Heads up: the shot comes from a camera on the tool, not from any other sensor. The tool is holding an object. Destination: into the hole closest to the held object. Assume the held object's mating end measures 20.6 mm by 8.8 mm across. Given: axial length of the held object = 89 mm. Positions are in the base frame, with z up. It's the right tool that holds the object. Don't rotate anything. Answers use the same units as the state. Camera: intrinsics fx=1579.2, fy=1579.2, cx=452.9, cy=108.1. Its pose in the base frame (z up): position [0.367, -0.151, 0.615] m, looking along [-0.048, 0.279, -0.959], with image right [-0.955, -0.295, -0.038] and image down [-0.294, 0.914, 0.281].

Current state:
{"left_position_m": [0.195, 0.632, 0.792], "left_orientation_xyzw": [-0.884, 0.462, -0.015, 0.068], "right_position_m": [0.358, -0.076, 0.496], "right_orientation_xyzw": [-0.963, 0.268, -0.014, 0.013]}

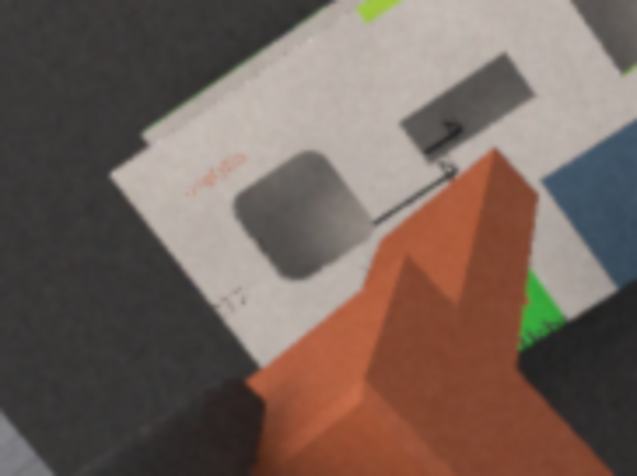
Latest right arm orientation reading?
[-0.963, 0.268, -0.014, 0.013]
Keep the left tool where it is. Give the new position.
[0.195, 0.632, 0.792]
